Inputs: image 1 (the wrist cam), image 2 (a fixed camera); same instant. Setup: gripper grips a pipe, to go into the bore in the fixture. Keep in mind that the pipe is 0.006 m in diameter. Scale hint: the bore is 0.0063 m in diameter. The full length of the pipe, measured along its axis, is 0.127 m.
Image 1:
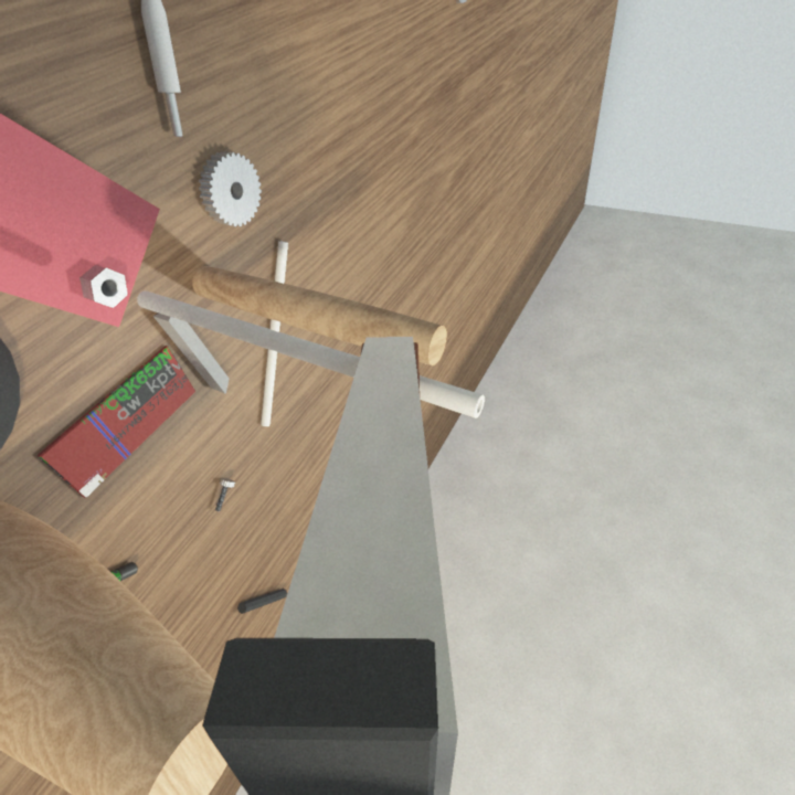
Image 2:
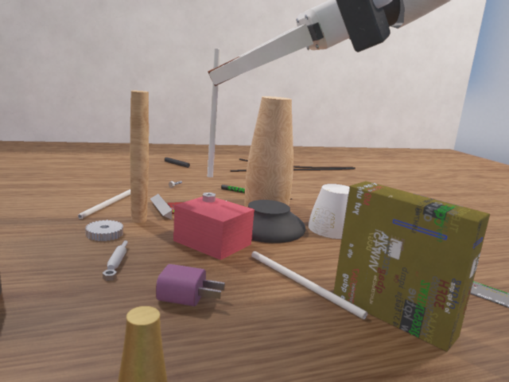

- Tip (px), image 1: [145, 299]
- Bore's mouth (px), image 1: [109, 288]
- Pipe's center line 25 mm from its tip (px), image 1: [194, 315]
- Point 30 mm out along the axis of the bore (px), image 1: [164, 305]
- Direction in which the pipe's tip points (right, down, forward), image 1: [-0.87, -0.29, 0.41]
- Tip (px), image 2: [210, 176]
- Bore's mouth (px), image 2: [209, 194]
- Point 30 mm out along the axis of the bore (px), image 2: [210, 166]
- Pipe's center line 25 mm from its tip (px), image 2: [211, 152]
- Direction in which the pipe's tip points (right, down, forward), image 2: [-0.09, 0.96, 0.27]
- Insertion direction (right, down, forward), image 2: [-0.08, 0.96, 0.27]
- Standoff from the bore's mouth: 19.6 mm
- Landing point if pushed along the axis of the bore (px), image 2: [209, 194]
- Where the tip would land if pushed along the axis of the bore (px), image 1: [109, 288]
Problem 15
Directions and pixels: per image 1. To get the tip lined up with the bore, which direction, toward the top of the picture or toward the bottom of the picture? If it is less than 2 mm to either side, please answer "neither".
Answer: neither
